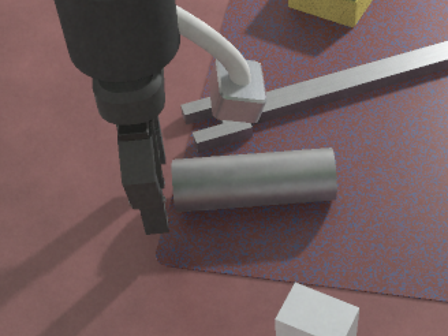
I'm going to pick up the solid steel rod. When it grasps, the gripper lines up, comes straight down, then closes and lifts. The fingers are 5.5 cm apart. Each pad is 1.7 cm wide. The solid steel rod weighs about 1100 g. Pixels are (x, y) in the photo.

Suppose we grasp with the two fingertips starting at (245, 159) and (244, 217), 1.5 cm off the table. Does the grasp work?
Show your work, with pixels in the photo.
Way in: clear.
The fingers overlap it by 2.4 cm from their tips.
Width at the pads: 4.0 cm
Once gripped, the pads press on it head-on.
Weight: about 1100 g
Center of mass: (254, 179), 0.7 cm horizontally from the middle of where it's gripped
The pads can hold that.
Answer: Yes.
